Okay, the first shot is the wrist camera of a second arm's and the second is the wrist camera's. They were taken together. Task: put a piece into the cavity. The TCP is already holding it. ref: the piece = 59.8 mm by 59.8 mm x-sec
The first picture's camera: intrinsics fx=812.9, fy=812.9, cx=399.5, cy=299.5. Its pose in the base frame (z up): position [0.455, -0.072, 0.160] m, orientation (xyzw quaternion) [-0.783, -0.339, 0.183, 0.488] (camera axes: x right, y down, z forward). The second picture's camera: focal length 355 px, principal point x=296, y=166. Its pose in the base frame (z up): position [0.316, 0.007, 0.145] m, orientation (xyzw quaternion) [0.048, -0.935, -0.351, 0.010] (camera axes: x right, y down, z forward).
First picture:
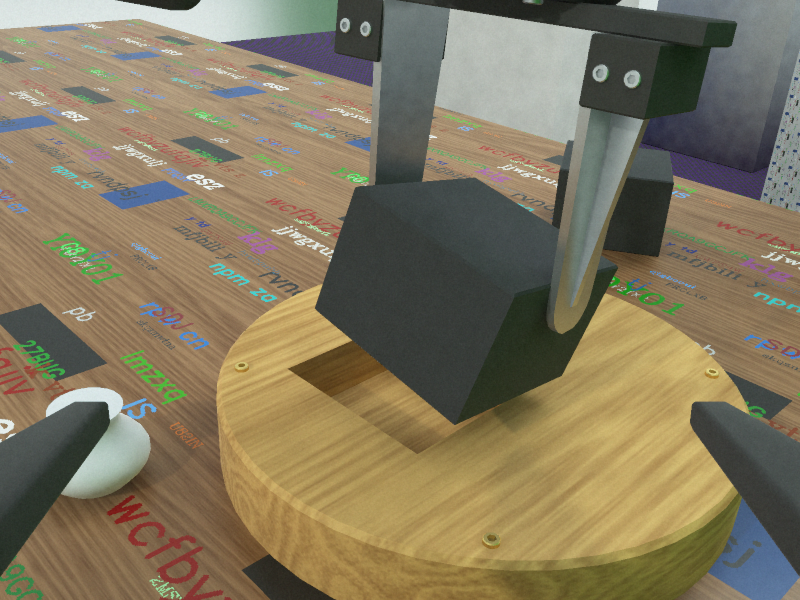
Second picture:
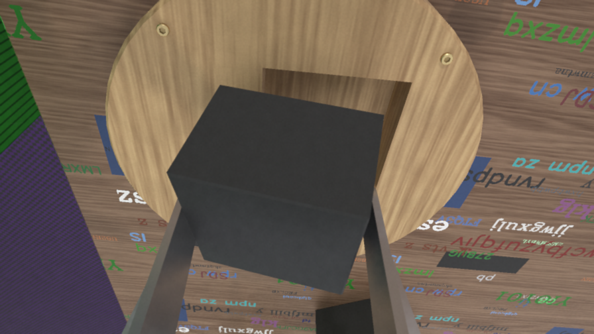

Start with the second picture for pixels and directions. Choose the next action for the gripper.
Swing the piece's tail end 14° right and 9° to the near side, pivoting on its leading end. Turn it 3° clockwise, as seen from its tail end. Shift the piece 13 mm right and 6 mm to the far side. Then slide it straight in.
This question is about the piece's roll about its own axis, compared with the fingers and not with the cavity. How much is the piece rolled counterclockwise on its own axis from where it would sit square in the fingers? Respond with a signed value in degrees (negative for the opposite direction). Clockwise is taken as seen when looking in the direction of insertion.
-1
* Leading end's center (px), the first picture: x=441, y=344
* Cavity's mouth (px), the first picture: x=415, y=374
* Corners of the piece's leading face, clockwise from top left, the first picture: x=317, y=311, x=431, y=284, x=558, y=376, x=453, y=424
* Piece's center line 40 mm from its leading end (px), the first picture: x=487, y=236
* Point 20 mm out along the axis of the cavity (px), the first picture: x=418, y=323
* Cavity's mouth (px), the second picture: x=326, y=136
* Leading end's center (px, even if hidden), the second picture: x=297, y=153
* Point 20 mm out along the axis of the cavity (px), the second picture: x=328, y=163
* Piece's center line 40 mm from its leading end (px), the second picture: x=270, y=236
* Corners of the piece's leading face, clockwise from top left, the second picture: x=222, y=85, x=381, y=114, x=356, y=205, x=239, y=180
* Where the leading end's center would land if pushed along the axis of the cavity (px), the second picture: x=298, y=126
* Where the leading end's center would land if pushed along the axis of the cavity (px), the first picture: x=437, y=395
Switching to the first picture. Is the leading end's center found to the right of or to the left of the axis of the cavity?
Right
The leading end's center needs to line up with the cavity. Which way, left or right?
Left
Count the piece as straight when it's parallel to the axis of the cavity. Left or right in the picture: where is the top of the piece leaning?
Right
